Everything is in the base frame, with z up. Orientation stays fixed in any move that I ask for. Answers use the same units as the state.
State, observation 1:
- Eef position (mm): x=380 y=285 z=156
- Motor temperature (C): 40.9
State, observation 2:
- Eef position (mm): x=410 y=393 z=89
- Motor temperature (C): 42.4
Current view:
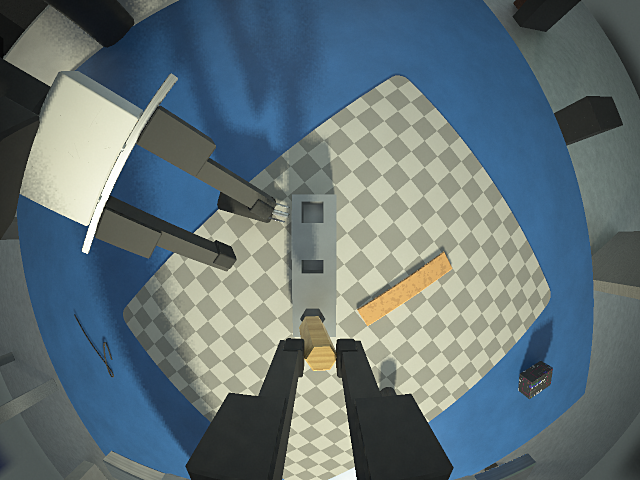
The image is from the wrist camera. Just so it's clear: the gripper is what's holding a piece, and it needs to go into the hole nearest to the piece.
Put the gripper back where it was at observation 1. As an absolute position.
x=380 y=285 z=156
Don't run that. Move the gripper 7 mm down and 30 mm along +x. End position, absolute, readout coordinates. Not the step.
x=440 y=393 z=82
